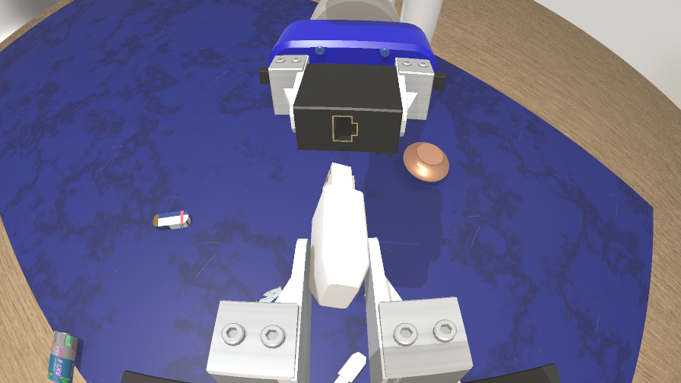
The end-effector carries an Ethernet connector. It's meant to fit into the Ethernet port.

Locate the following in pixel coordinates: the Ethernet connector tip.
[336, 177]
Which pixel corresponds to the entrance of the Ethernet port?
[342, 129]
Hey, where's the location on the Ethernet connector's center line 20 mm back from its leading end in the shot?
[337, 218]
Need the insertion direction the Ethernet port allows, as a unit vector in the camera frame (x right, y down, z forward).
[0.06, -0.73, 0.68]
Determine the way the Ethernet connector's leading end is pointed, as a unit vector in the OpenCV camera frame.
[-0.02, -0.65, 0.76]
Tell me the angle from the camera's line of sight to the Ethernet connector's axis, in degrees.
38.2
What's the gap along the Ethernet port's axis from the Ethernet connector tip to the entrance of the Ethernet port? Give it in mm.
30.8 mm
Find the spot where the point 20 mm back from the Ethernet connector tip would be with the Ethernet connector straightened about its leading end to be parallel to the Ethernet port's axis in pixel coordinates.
[331, 223]
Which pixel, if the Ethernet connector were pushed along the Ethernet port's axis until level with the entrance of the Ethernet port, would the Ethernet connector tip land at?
[342, 125]
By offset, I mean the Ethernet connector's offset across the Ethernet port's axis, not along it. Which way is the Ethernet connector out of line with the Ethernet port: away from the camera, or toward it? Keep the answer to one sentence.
It is out of line toward the camera.
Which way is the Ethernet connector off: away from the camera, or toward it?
toward
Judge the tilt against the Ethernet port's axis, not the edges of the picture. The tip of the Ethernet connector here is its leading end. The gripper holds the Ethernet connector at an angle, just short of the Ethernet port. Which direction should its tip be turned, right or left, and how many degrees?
Right, 4.2 degrees
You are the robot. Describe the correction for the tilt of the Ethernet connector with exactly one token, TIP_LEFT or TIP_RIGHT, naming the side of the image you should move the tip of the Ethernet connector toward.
TIP_RIGHT
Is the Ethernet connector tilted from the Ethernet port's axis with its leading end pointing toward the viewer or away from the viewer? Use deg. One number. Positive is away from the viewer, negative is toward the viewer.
+7.0
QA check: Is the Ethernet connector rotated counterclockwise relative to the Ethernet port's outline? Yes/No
No
